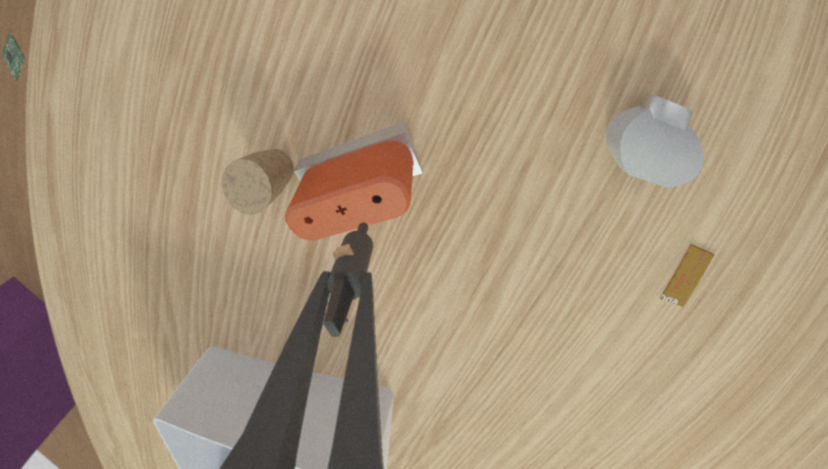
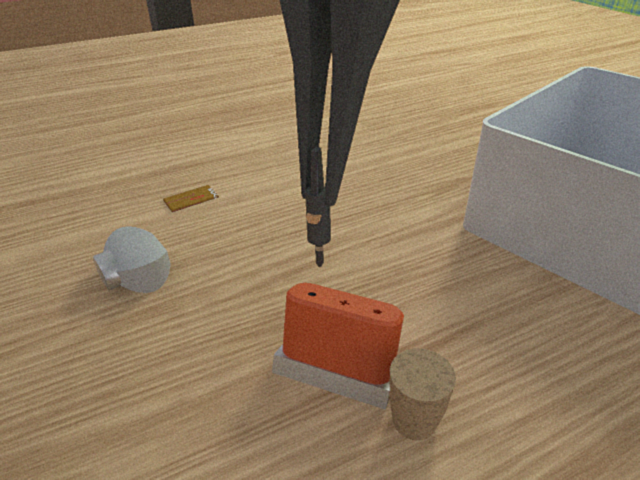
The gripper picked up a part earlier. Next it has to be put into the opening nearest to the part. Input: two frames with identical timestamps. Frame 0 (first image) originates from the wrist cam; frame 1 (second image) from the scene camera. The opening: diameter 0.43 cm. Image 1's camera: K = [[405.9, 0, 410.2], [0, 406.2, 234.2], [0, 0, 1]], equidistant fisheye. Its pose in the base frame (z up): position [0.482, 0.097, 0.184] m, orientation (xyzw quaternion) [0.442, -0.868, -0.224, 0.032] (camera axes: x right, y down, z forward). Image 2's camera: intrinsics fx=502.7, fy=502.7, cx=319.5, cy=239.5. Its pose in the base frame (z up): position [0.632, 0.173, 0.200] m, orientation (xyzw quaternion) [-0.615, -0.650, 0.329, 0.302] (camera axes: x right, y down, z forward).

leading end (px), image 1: [364, 224]
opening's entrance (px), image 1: [376, 199]
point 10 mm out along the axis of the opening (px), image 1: [373, 214]
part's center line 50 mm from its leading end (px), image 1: [336, 315]
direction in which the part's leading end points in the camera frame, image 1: [0.05, -0.50, 0.87]
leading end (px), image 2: [319, 266]
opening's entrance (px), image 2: [312, 294]
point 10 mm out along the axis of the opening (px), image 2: [314, 275]
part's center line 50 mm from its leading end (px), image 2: [316, 162]
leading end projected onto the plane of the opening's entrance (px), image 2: [316, 296]
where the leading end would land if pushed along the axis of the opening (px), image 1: [369, 199]
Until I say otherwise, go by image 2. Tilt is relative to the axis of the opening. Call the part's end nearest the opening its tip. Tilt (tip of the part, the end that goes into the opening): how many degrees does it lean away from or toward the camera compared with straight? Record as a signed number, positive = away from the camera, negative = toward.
8°
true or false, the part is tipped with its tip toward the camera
false
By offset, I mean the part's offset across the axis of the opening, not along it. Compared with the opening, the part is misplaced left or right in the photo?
Right
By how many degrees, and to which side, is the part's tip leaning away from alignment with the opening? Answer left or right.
6 degrees, right
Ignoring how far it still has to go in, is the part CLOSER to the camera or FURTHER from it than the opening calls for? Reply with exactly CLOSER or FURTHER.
CLOSER
